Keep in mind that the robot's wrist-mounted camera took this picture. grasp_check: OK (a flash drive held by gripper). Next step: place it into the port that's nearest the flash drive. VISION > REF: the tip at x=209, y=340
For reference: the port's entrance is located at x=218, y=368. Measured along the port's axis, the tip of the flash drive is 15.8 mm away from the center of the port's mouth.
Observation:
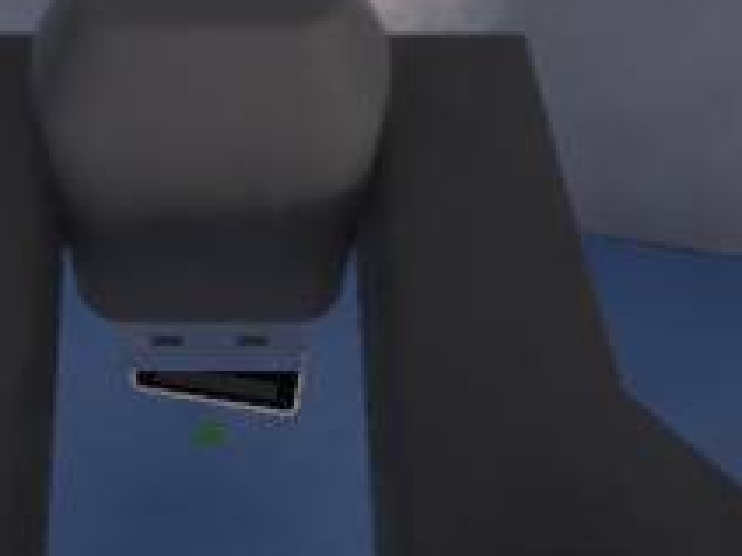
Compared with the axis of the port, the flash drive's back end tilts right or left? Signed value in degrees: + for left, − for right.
0.0
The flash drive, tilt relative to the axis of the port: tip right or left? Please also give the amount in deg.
0.0°
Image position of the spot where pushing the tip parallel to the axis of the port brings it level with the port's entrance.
x=209, y=413
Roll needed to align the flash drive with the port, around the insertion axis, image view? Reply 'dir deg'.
cw 10.1
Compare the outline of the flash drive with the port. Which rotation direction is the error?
Counterclockwise
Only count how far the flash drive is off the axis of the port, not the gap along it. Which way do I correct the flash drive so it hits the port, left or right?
right
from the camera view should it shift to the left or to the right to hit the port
to the right
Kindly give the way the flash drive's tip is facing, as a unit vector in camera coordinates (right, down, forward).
[0.00, 0.49, 0.87]
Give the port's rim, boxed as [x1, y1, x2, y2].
[134, 325, 302, 412]
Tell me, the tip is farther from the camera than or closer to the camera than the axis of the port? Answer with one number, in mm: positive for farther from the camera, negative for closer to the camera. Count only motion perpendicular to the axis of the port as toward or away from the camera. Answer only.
-3.7
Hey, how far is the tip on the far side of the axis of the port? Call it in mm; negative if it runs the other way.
-3.7
